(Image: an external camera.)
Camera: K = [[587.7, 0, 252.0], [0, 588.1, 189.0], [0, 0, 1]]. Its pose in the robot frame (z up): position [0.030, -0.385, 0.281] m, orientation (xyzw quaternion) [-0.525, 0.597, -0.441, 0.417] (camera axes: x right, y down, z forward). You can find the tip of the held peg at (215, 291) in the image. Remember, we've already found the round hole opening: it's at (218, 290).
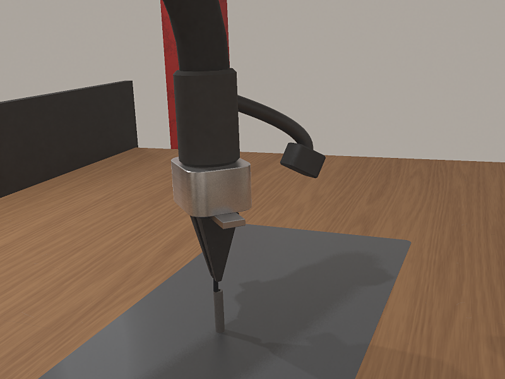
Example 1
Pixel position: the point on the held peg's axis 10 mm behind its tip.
(215, 281)

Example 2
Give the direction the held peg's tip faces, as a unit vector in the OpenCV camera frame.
[-0.01, 0.93, 0.37]

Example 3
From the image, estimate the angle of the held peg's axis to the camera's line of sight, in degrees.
59°

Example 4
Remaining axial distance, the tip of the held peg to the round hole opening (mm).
0.4 mm

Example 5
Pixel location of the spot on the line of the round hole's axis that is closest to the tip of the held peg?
(218, 289)

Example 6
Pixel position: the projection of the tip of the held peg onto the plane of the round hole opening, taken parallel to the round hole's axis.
(215, 291)

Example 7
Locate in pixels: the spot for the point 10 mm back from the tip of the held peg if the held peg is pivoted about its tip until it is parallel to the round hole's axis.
(215, 281)

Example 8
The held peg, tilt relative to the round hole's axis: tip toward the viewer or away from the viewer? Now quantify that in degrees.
Unclear from this view: somewhere between 23° toward and 26° away. I'd look again from closer, or from another side.

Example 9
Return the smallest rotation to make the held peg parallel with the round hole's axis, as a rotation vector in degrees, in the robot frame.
[-2, 6, 0]

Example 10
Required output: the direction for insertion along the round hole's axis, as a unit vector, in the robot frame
[0.00, 0.00, -1.00]

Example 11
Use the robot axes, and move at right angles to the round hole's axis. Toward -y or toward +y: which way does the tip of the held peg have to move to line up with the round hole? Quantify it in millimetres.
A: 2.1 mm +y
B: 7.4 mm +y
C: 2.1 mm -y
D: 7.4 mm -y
C

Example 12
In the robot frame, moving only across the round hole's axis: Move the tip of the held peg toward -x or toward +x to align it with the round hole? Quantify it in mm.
Can't tell exactly from this view: somewhere between 2.0 mm -x and 8.0 mm +x. A closer look or another angle would help.

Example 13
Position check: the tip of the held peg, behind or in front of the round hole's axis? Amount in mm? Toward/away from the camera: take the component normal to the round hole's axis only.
Hard to tell from this view: somewhere between 9.0 mm in front and 1.0 mm behind. I'd look again from closer, or from another side.
